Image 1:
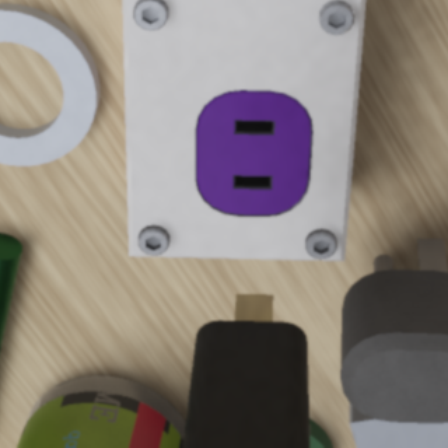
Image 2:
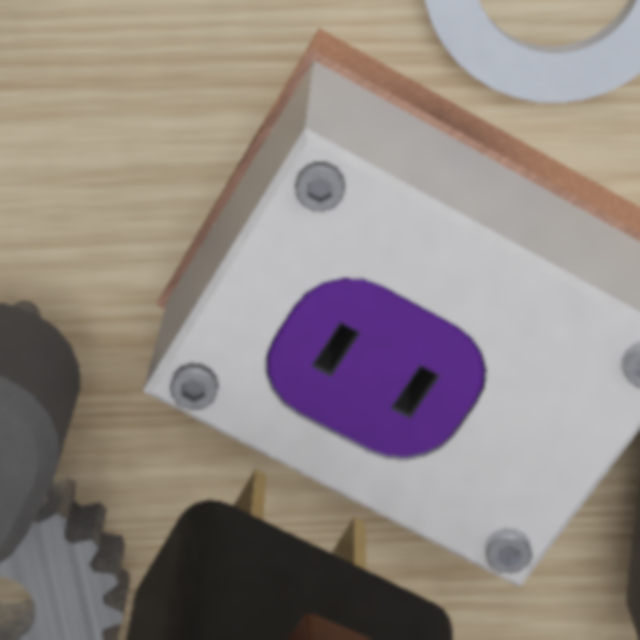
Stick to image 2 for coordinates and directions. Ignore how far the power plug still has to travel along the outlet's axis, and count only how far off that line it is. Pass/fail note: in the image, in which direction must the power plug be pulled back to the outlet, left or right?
Right
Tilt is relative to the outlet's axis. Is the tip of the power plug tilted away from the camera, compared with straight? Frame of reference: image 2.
Yes
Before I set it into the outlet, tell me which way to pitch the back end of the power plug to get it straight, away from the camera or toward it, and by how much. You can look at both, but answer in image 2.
Away from the camera by 2°
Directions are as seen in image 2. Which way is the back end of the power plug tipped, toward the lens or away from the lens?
Toward the lens
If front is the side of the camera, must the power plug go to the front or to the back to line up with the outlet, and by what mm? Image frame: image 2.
To the back, 4 mm.
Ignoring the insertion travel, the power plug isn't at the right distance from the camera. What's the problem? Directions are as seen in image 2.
It's too close to the camera.
